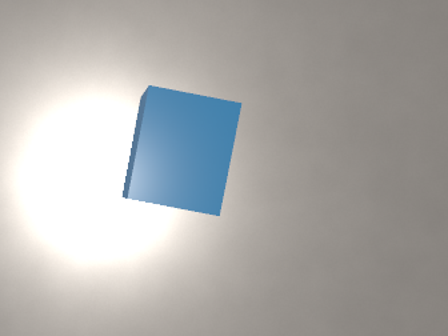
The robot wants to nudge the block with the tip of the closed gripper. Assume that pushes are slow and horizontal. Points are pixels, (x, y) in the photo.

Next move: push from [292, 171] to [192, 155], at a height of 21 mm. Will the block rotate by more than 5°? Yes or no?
No
